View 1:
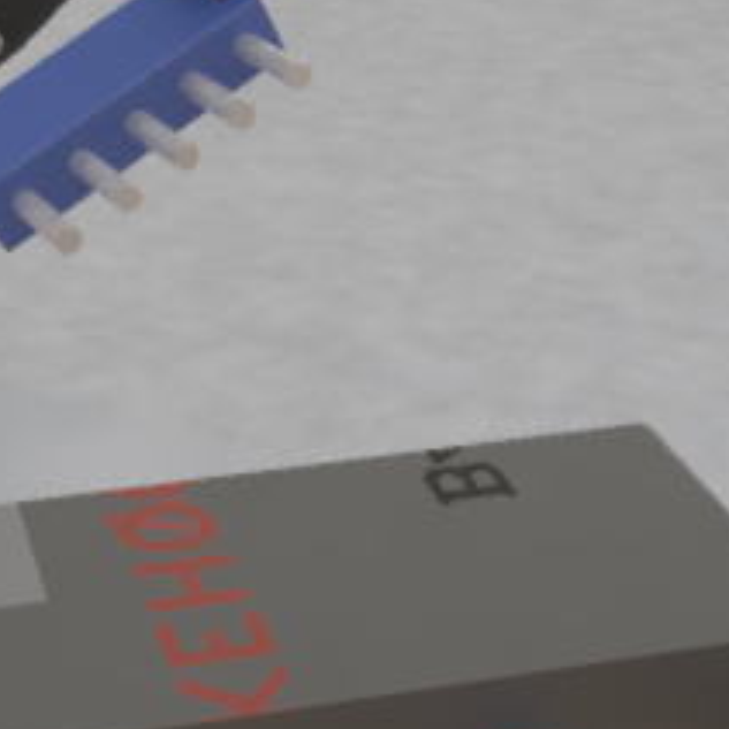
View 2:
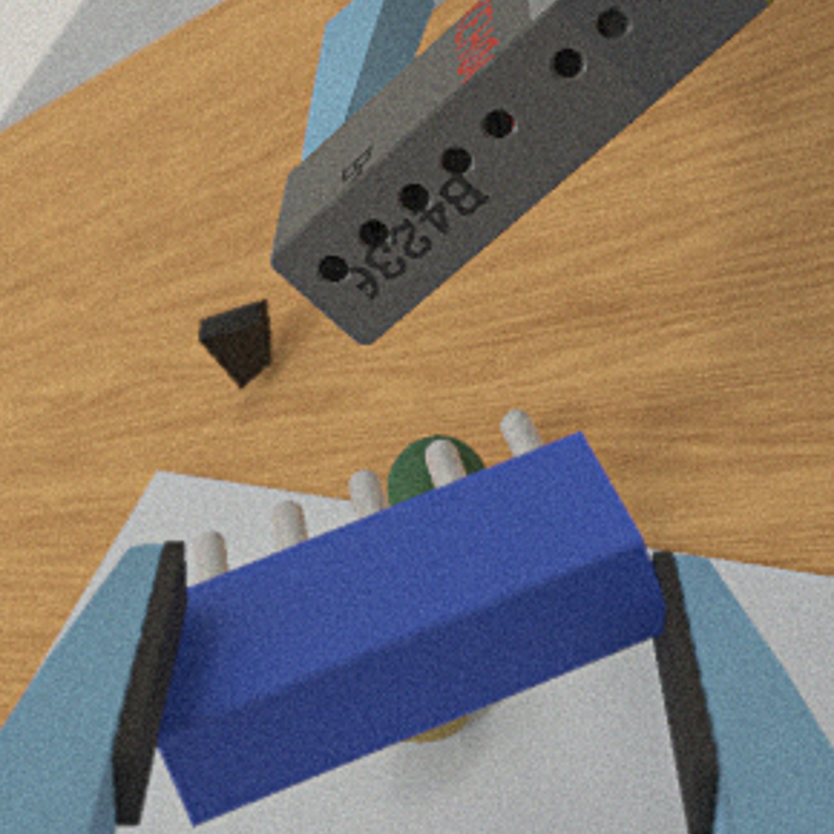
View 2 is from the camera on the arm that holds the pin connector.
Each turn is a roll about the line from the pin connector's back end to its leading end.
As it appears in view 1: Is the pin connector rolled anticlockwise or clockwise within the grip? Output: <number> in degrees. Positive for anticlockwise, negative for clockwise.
-19

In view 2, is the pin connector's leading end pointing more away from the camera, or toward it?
away
